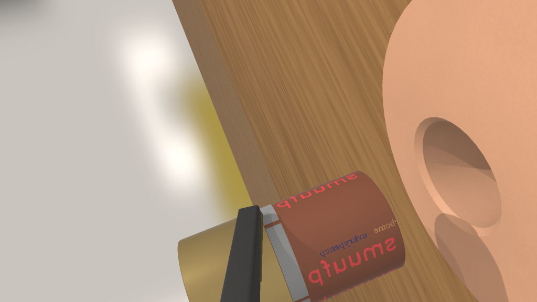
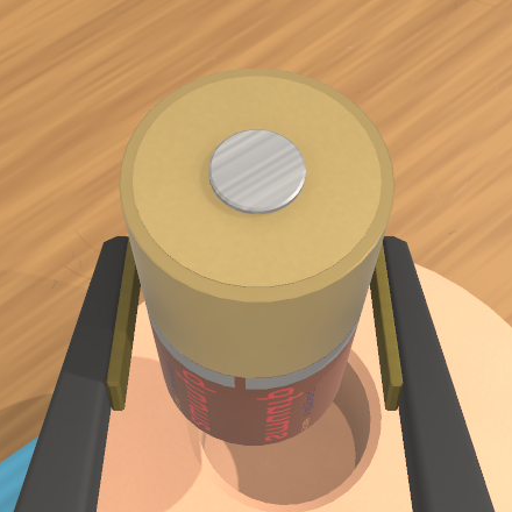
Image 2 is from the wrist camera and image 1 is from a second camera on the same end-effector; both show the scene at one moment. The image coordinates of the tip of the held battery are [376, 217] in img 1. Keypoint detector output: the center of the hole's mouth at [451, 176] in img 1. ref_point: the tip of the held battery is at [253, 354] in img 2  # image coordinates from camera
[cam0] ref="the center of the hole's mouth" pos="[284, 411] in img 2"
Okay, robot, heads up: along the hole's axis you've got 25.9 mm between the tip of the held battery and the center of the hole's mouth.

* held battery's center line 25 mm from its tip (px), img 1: [305, 247]
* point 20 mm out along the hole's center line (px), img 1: [395, 199]
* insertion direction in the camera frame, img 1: [0.93, -0.36, 0.11]
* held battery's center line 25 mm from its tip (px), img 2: [254, 297]
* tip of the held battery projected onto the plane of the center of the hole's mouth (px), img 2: [253, 398]
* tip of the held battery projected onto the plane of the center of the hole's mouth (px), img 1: [447, 188]

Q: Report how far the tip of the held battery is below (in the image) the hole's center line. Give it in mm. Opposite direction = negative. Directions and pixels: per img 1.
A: +2.9

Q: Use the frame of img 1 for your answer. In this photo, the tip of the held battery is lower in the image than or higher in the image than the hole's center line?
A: lower

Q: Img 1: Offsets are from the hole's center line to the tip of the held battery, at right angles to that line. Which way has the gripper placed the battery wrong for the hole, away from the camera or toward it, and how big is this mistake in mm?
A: Away from the camera, 6.3 mm.

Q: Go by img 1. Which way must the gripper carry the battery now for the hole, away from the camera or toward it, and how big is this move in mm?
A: Toward the camera, 6.3 mm.

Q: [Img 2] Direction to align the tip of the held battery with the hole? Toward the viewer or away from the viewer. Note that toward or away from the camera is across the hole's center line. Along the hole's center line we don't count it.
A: toward

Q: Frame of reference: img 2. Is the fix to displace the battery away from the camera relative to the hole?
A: No
